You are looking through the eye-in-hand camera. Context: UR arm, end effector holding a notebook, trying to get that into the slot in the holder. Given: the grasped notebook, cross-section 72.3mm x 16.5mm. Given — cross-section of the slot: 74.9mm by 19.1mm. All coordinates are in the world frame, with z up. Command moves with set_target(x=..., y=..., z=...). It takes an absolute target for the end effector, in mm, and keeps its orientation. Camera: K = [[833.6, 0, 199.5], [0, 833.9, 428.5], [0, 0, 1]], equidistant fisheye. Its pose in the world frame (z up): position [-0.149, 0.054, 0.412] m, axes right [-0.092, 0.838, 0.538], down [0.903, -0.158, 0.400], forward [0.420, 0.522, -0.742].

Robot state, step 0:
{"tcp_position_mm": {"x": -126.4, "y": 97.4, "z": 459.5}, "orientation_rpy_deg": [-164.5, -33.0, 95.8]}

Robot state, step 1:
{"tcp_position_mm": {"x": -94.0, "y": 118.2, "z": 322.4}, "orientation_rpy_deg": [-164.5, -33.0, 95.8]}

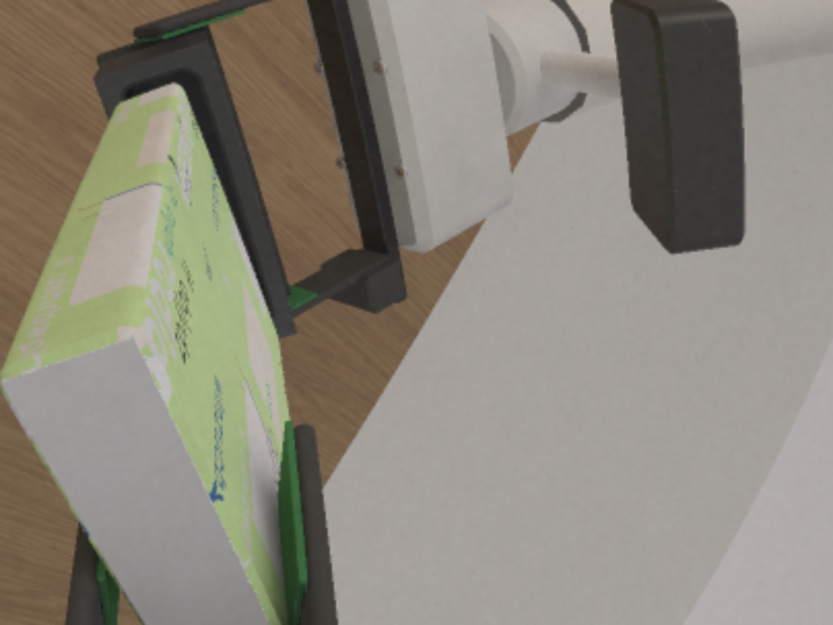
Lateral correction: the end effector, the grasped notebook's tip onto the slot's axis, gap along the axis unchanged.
set_target(x=-91.9, y=119.1, z=322.6)

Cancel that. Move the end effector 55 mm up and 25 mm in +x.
set_target(x=-69.0, y=118.2, z=377.4)

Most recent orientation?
[-164.5, -33.0, 95.8]
